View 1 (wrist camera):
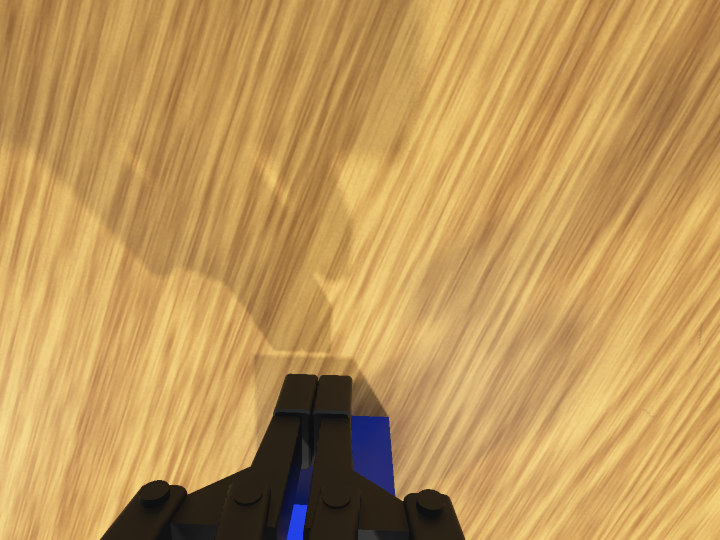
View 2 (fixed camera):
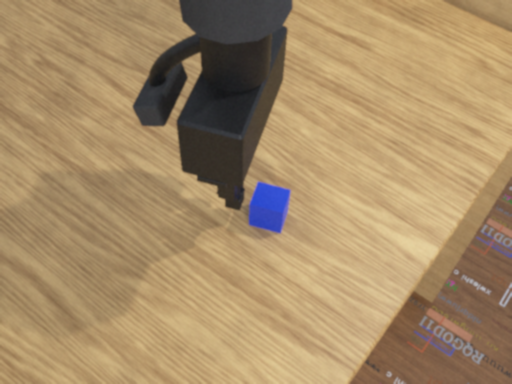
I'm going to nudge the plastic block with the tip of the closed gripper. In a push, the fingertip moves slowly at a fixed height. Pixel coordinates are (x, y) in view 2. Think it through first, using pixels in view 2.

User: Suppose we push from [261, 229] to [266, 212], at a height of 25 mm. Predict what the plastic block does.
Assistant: Center of mass: [269, 207]
The line of the push goes through the center of mass.
That leaves almost no lever to turn it.
Answer: It slides along with almost no turn.
